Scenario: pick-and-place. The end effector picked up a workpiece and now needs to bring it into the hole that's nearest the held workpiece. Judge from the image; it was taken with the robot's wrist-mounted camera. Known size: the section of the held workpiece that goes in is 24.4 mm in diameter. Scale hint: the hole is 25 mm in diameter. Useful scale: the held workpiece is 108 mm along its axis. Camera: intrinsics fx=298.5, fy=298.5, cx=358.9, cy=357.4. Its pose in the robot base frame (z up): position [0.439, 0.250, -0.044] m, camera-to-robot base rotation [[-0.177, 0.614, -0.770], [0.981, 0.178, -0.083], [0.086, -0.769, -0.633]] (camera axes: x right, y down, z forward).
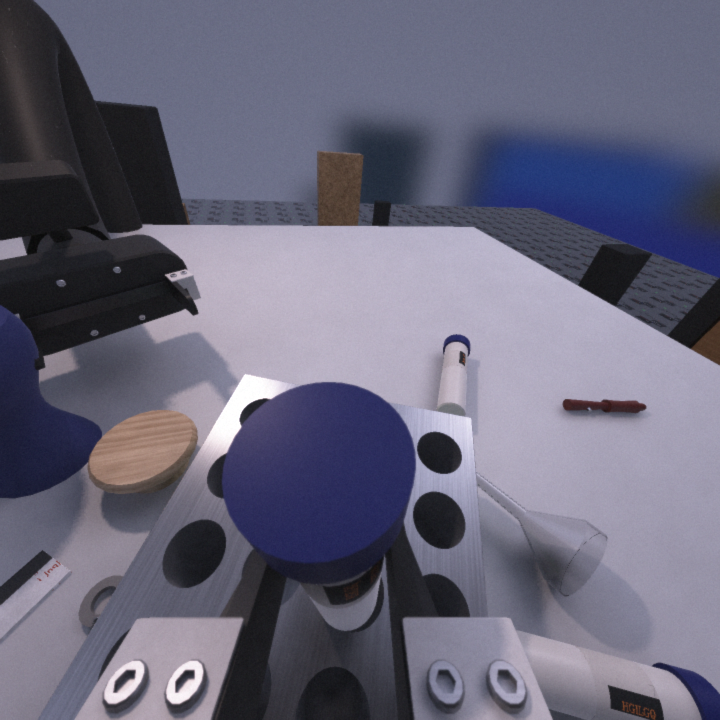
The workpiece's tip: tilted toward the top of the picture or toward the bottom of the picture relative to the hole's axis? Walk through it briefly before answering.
Tip at (347, 590)
50 mm back along its center line: (340, 555)
If it were straight, that would be at (352, 568)
The difference has a component of 13.5 px toward the top of the picture
At about 4.22 px/mm, that's 13.5 / 4.22 = 3.2 mm
Its back end leans asin(3.2 / 50) = 4° that way, so its tip points toward the bottom of the picture
=> down
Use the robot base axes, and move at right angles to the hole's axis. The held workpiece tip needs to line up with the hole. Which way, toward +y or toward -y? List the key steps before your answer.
Move to the right ≈ 2.8 mm, along [-0.18, 0.98, 0.02]
Move toward the bottom of the picture ≈ 0.0 mm, along [0.97, 0.19, -0.13]
y: 2.8 × 0.98 + 0.0 × 0.19 = 2.7 mm
=> +y
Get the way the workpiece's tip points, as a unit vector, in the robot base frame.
[-0.08, 0.08, -0.99]
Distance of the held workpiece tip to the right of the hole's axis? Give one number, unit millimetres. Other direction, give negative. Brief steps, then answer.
Tip at (347, 590), hole at (353, 590)
Gap along the axis ≈ 2.5 mm
Pushed straight in, it lands at (346, 590)
Its miss has a component of 6.8 px to the left
Scale that way ≈ 2.45 px/mm
Offset = 6.8 / 2.45 = 2.8 mm
=> -2.8
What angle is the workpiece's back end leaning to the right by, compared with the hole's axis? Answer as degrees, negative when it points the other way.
-4
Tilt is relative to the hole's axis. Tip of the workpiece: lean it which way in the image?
Left
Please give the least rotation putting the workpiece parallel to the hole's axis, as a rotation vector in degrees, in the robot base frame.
[-5, 3, 1]
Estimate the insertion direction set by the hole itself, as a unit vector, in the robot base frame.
[-0.13, 0.00, -0.99]
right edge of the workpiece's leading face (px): (374, 590)
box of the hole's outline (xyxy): [323, 554, 384, 632]
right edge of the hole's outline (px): (384, 591)
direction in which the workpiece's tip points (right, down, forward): [0.01, 0.73, 0.68]
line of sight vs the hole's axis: 6 deg
